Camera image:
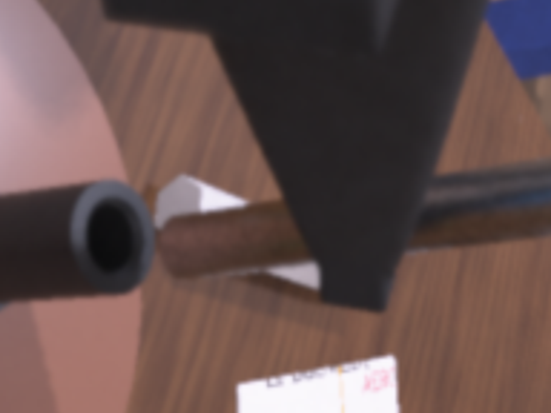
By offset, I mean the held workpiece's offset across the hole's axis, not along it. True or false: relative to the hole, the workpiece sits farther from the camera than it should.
True
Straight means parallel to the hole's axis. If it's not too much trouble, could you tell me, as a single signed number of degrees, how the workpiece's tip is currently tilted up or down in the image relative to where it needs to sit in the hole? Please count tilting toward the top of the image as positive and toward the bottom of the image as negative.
-2.0°
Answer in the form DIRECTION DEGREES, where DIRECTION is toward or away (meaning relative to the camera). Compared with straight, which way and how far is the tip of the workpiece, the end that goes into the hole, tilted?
toward 1.9
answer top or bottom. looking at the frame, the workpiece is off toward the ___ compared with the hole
bottom
